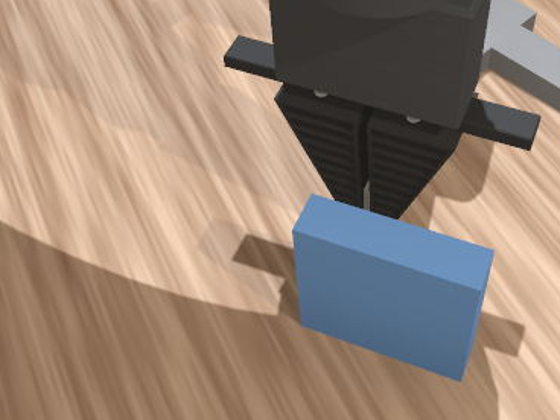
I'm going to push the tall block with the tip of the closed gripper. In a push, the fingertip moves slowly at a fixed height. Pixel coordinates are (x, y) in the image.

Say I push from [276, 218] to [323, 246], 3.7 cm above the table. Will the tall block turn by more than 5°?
No.
